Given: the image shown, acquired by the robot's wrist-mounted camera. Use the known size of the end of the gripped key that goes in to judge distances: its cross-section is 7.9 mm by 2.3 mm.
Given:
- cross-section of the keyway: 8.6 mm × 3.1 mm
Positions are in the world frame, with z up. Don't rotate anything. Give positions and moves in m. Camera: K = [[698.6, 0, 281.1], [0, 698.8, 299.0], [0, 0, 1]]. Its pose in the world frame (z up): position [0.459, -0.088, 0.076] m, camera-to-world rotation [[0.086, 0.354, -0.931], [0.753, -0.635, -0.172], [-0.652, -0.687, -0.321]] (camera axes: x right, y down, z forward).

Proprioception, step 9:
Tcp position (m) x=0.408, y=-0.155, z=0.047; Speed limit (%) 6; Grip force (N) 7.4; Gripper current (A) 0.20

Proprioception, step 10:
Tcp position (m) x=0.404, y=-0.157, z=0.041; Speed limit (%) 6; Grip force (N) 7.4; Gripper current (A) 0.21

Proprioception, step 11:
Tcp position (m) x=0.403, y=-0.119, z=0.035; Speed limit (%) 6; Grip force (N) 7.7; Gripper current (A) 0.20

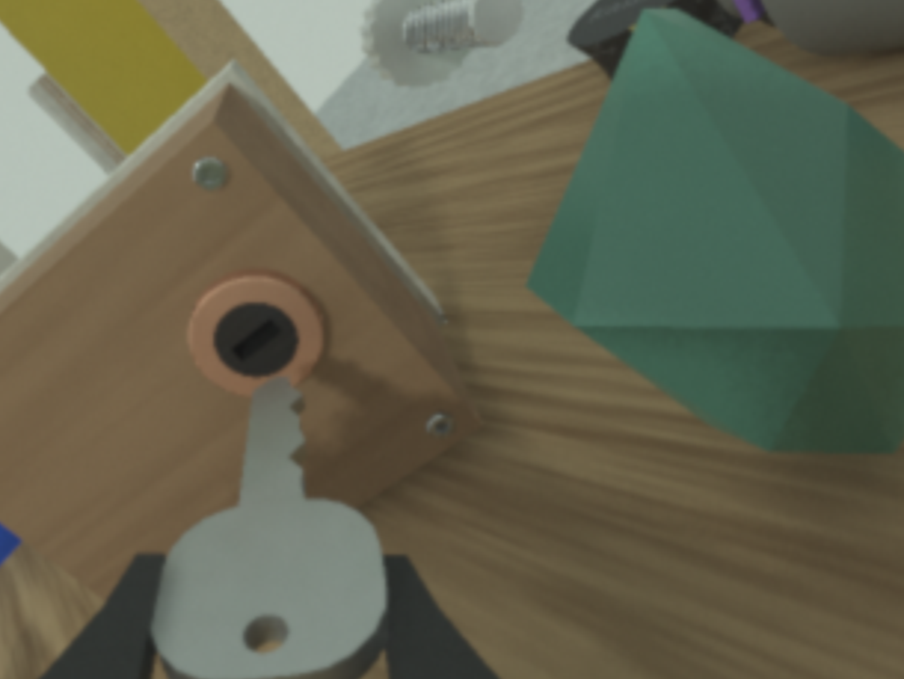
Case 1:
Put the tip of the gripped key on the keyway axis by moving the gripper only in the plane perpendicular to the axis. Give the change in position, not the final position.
x=0.000, y=-0.002, z=0.003
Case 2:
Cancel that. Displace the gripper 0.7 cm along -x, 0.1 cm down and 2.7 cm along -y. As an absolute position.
x=0.396, y=-0.146, z=0.034
